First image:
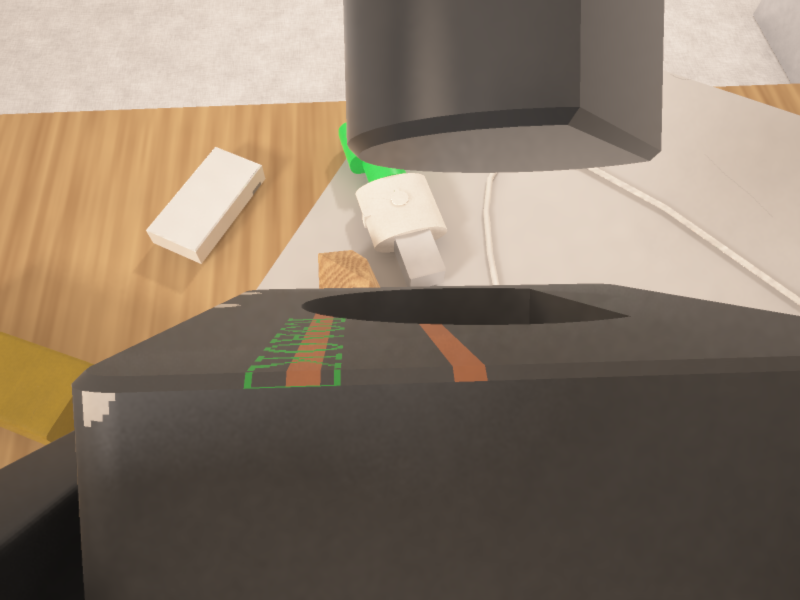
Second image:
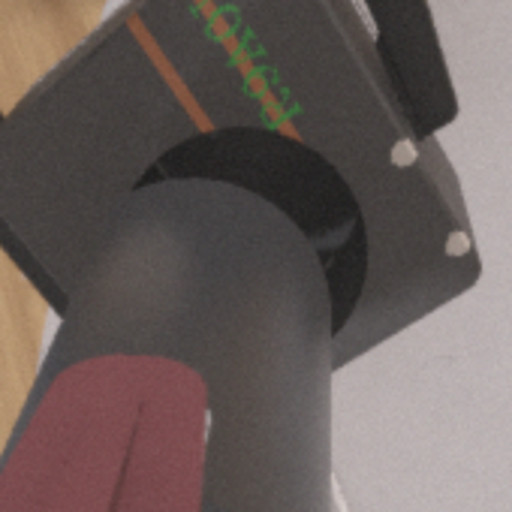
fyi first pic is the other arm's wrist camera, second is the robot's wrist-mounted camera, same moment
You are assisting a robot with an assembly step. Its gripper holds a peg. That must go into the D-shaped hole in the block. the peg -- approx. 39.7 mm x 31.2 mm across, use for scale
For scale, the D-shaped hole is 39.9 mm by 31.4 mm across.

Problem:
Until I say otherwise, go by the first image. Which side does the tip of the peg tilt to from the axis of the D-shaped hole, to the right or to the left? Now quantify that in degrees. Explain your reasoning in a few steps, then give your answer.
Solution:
Tip at (525, 155)
10 mm back along its center line: (525, 63)
If it were straight, that would be at (525, 63)
The difference has a component of 0.5 px to the left
At about 9.2 px/mm, that's 0.5 / 9.2 = 0.1 mm
Its rear end leans asin(0.1 / 10) = 1° that way, so its tip points to the right
Answer: Right, 1°
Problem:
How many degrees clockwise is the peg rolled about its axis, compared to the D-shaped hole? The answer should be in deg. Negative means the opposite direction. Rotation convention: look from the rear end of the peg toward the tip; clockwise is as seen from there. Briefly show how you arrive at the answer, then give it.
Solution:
Across its tip, its midline runs from (416, 165) to (660, 142)
Matched to the D-shaped hole, that would run from (397, 155) to (647, 154)
So it's rolled about 38° clockwise
Answer: +38
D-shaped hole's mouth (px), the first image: (474, 301)
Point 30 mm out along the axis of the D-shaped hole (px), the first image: (473, 35)
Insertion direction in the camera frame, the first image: [0.01, 1.00, 0.09]
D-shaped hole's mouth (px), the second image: (240, 261)
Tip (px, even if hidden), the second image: (195, 314)
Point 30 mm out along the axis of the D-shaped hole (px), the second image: (225, 346)
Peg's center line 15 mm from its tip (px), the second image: (184, 360)
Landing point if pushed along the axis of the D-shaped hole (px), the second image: (205, 270)
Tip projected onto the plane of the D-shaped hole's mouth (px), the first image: (524, 302)
